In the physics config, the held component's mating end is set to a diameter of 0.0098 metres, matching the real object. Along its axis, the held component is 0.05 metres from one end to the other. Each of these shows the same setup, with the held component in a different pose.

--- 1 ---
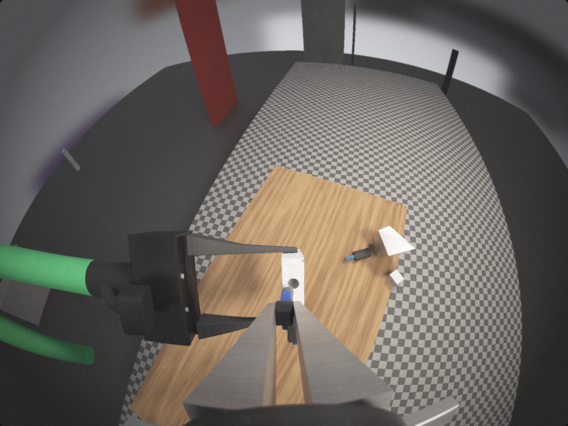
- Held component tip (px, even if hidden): [287, 291]
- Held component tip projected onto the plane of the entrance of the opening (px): [287, 288]

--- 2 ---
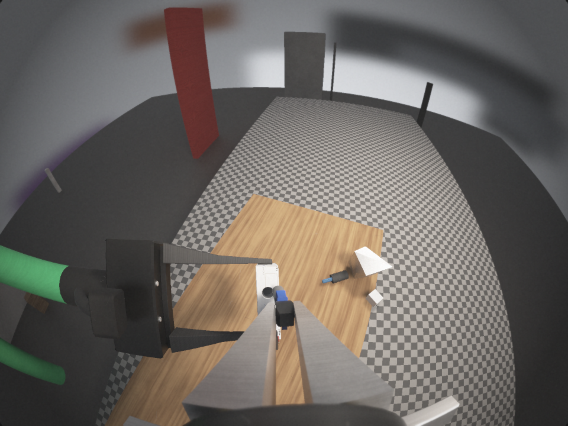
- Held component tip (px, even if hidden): [278, 290]
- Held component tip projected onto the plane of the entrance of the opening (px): [277, 289]

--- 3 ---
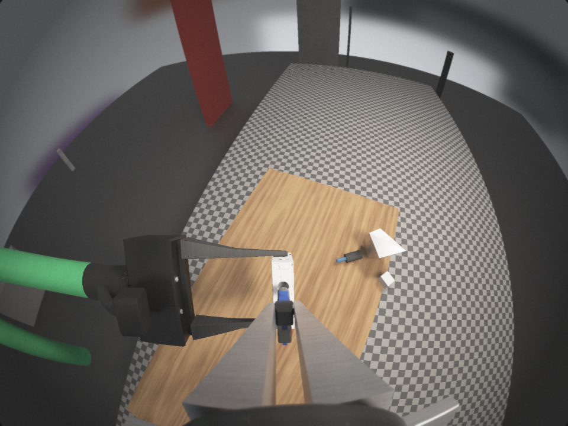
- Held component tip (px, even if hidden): [283, 292]
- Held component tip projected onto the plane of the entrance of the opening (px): [283, 286]

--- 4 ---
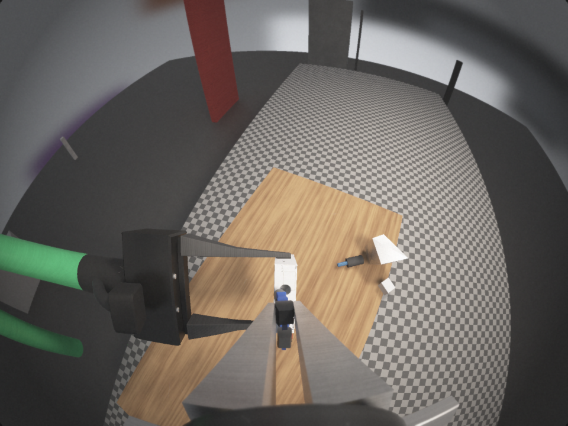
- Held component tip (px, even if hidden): [279, 294]
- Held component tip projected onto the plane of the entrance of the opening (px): [279, 291]

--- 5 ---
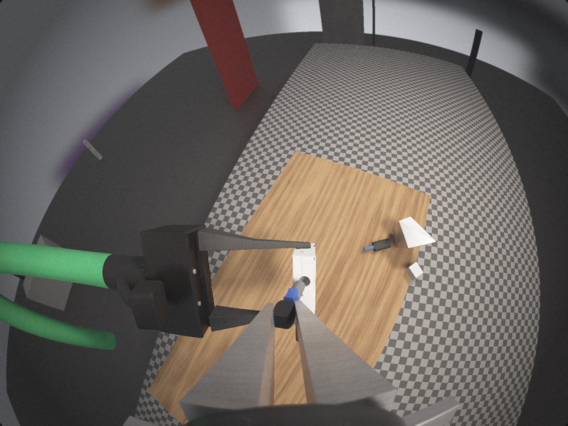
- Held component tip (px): [299, 285]
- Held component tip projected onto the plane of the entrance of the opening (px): [300, 282]

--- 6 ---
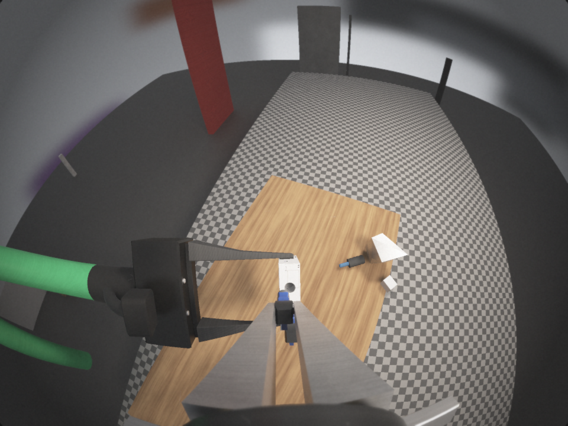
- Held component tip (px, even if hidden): [283, 294]
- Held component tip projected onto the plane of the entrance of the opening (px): [283, 289]

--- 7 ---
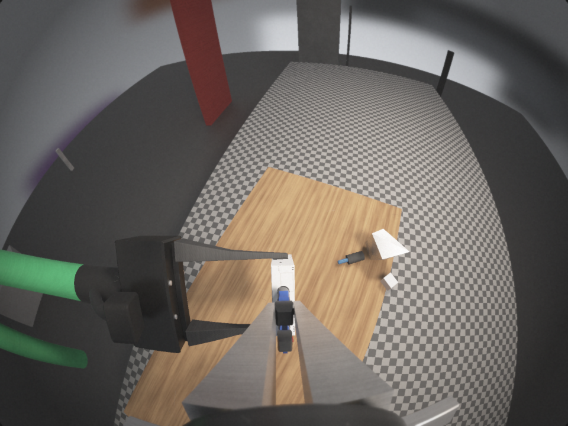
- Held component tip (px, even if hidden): [283, 292]
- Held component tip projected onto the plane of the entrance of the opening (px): [283, 291]

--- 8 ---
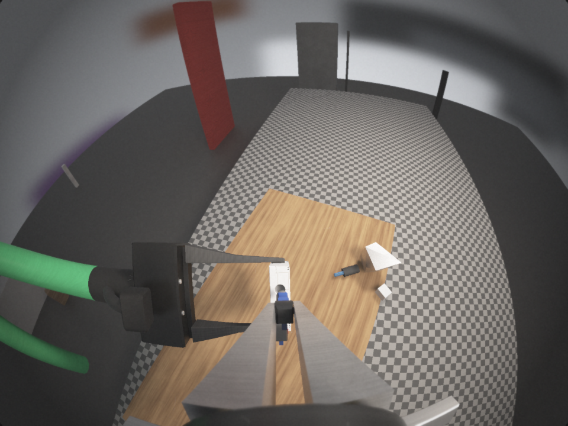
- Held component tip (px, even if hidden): [282, 295]
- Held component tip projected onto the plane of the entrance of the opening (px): [282, 288]
